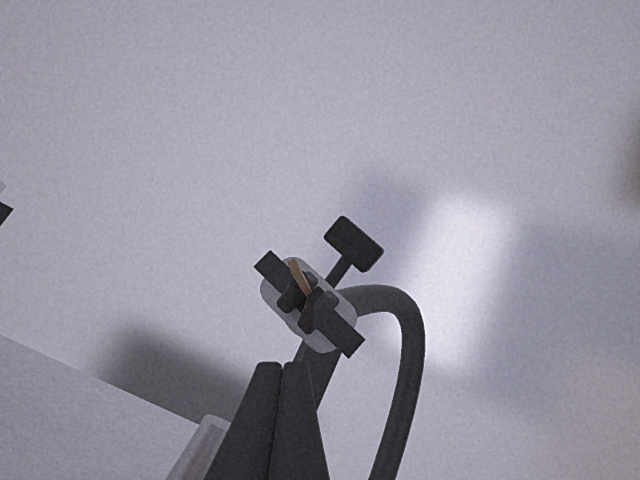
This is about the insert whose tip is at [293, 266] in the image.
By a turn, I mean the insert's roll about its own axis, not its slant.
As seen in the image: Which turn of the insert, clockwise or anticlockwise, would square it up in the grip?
Anticlockwise
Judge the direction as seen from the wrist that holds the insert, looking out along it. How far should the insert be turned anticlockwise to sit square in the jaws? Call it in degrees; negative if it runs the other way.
-25
